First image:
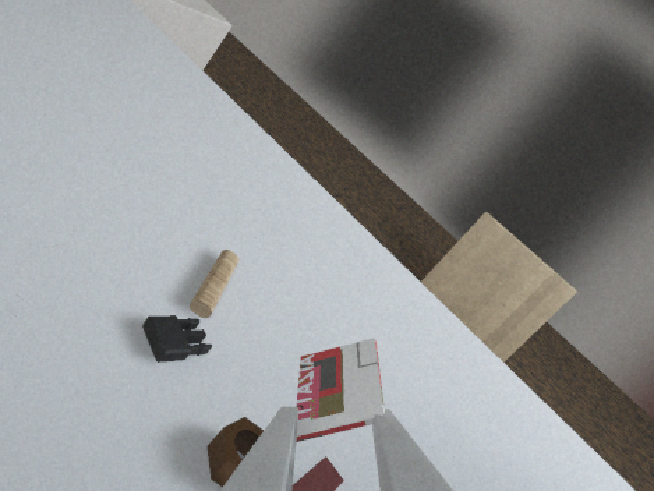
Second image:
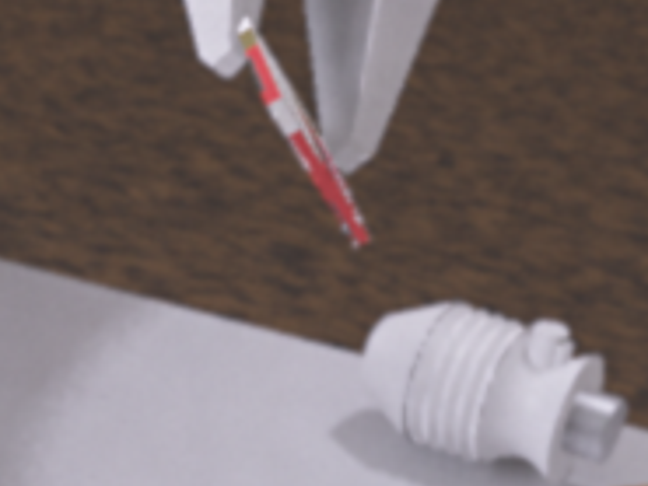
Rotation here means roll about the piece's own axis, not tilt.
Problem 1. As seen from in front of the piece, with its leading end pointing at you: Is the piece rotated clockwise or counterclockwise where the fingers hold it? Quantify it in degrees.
Clockwise, 18°
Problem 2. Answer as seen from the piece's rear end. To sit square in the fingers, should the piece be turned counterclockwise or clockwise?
Clockwise
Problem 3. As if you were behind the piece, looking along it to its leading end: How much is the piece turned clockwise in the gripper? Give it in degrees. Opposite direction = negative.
-18
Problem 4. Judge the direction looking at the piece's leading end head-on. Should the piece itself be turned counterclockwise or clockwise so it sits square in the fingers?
Counterclockwise
